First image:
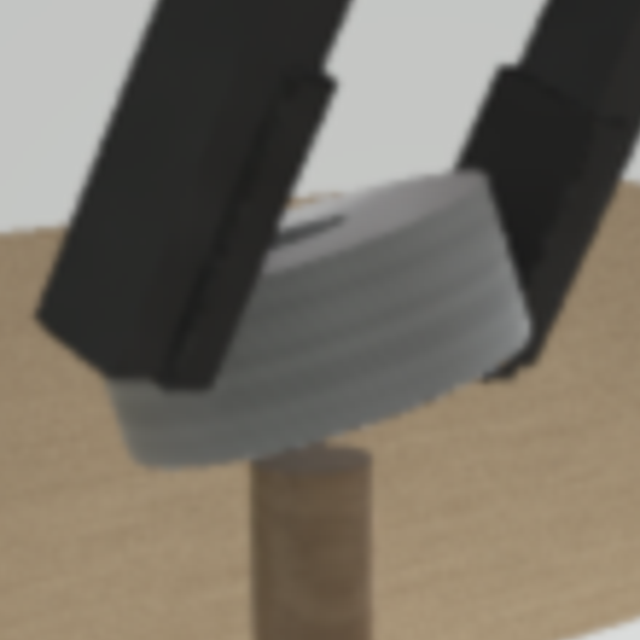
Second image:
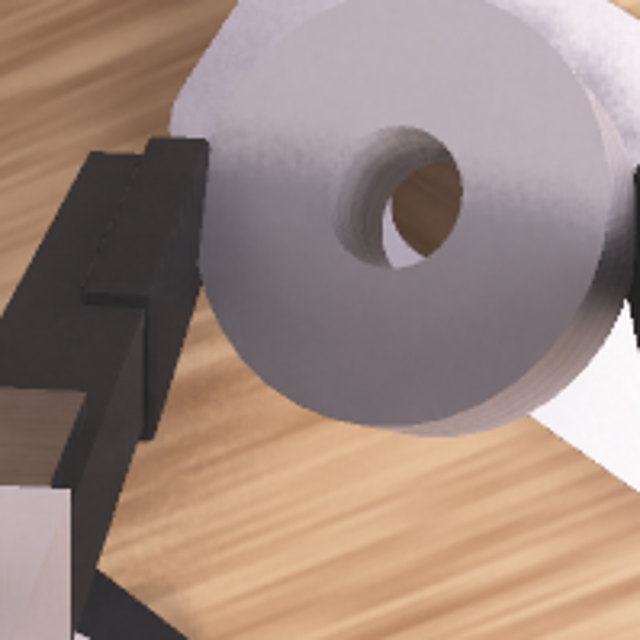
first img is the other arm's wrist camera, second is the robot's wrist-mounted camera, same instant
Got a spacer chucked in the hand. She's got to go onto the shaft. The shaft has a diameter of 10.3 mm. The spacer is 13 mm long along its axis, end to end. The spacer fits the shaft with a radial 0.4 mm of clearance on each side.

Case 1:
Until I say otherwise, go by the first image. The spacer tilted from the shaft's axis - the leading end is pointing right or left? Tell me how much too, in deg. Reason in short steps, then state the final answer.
Leading end at (329, 391)
10 mm back along its center line: (292, 275)
If it were straight, that would be at (328, 269)
The difference has a component of 36.6 px left
At about 12.48 px/mm, that's 36.6 / 12.48 = 2.9 mm
Its back end leans asin(2.9 / 10) = 17° that way, so its leading end points right
Answer: 17° right

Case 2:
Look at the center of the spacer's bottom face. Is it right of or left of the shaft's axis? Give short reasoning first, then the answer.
Leading end at (329, 391), shaft at (311, 458)
Gap along the axis ≈ 5.7 mm
Pushed straight on, it lands at (330, 459)
Its miss has a component of 19.0 px right
Scale that way ≈ 12.24 px/mm
Offset = 19.0 / 12.24 = 1.6 mm
Answer: right

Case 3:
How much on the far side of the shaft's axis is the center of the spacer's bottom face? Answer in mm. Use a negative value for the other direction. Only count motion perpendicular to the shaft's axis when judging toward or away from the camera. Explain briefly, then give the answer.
Leading end at (329, 391), shaft at (311, 458)
Gap along the axis ≈ 5.7 mm
Pushed straight on, it lands at (330, 459)
Its miss has a component of 1.6 px closer to the camera
Scale that way ≈ 3.03 px/mm
Offset = 1.6 / 3.03 = 0.5 mm
Answer: -0.5
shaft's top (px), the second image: (446, 203)
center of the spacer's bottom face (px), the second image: (443, 226)
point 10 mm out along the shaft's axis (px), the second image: (430, 210)
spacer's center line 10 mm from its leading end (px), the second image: (406, 203)
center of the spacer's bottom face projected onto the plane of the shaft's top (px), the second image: (452, 221)

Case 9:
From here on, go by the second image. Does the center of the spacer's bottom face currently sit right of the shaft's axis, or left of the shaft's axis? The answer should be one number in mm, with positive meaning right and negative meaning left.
+0.5
